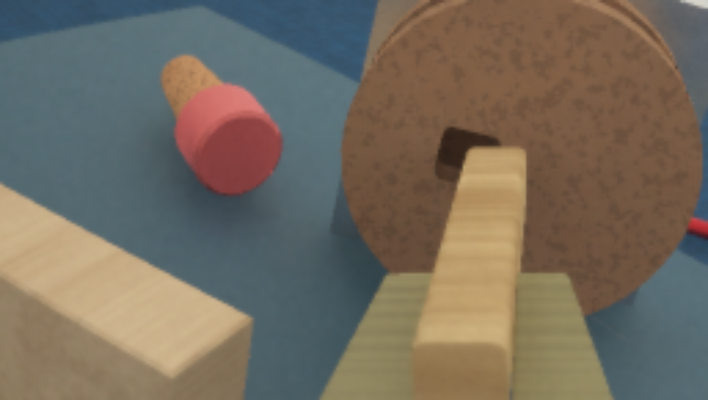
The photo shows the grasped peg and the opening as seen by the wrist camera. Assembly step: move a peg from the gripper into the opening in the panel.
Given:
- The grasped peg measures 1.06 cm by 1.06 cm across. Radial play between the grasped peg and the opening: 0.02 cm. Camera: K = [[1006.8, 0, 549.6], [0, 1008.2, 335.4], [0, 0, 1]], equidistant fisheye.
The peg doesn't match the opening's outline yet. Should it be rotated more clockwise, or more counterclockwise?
It should be rotated more clockwise.

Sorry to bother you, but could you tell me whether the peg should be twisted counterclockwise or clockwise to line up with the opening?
Clockwise

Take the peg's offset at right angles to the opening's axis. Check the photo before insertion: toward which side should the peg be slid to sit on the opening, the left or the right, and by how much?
The left, 6 mm

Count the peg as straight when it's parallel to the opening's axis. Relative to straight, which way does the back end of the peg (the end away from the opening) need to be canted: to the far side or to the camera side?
Far side

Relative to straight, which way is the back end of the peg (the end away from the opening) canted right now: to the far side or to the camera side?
Camera side
